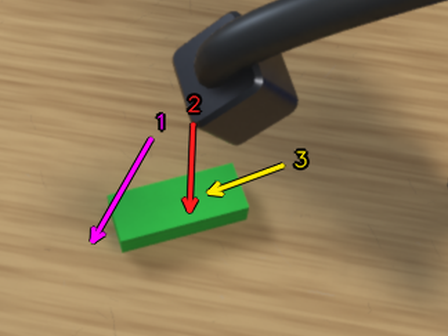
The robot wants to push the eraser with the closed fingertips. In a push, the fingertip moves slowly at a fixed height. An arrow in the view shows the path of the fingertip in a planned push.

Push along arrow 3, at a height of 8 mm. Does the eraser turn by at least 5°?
No.
